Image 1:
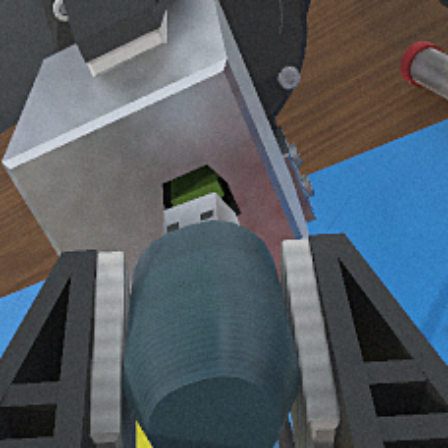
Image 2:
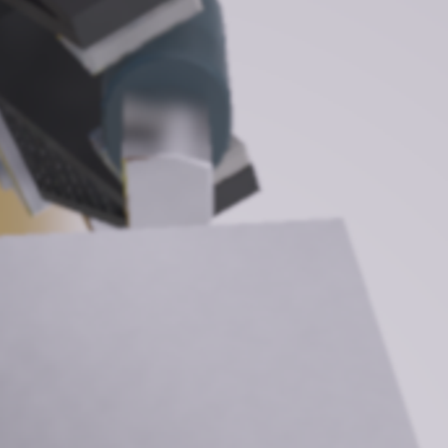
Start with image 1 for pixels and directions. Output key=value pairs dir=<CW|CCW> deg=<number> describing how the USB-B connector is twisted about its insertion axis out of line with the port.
dir=CW deg=4
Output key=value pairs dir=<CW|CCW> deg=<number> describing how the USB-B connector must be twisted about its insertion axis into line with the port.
dir=CCW deg=4
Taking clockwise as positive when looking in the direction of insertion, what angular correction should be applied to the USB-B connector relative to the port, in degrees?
-4°
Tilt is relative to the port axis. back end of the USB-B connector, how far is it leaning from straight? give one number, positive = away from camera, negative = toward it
-4°
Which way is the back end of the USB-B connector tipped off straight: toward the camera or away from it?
The back end is tipped toward the camera.
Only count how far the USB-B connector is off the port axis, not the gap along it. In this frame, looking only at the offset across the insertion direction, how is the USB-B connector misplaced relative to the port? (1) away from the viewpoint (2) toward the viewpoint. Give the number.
2
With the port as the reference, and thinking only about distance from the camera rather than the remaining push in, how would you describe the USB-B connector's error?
Closer to the camera than the target
